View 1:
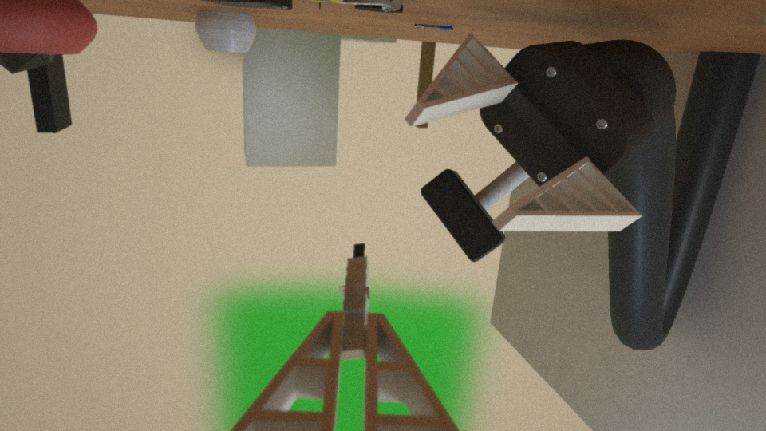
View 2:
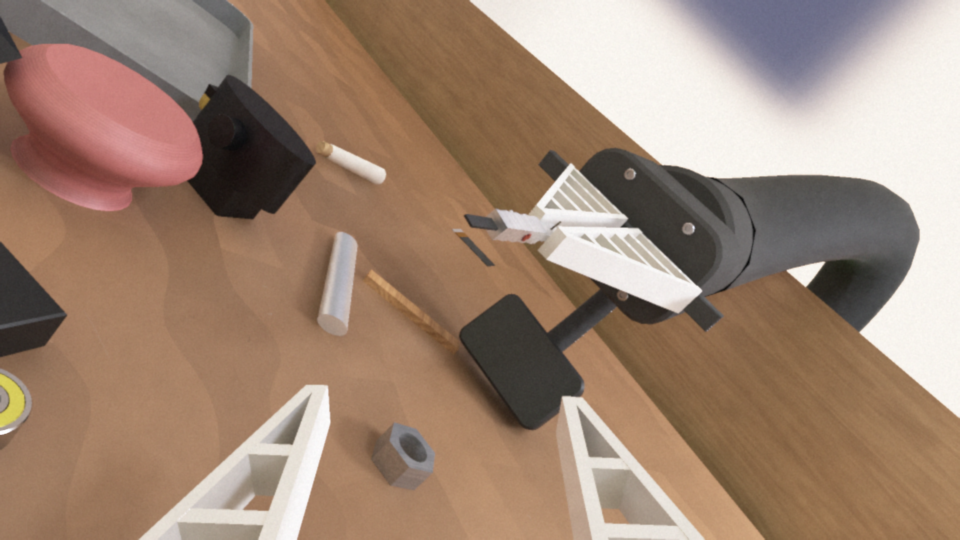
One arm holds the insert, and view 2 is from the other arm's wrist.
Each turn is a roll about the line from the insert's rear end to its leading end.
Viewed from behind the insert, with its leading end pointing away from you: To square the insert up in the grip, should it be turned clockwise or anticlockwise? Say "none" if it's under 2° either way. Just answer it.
clockwise

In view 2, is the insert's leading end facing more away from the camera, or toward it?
toward

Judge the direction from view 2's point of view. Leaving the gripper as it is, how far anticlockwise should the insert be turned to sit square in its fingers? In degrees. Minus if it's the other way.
10.6
